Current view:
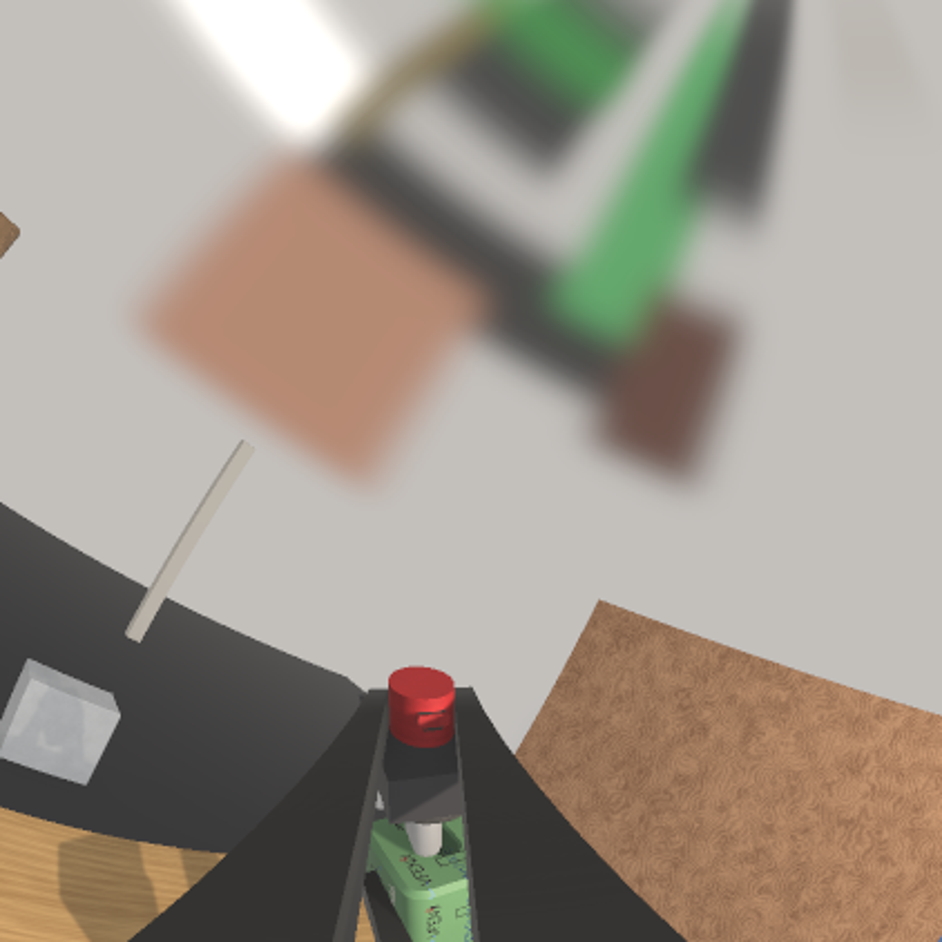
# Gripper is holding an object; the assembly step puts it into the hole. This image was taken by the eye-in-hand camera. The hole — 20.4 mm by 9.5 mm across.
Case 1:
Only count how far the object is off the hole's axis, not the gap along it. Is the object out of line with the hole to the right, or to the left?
left
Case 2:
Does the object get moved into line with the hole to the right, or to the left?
right
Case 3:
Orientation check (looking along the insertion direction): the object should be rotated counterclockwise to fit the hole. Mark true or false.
True
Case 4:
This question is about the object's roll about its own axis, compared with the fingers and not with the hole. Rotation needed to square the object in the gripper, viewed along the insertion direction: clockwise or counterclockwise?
Clockwise
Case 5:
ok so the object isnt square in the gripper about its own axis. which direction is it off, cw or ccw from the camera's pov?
ccw
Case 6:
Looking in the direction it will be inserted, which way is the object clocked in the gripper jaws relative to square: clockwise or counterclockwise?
Counterclockwise
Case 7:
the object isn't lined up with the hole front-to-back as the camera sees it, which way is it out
forward, toward the camera
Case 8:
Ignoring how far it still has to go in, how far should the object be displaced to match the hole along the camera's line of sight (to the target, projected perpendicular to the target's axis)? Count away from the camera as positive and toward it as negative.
+3.4 mm
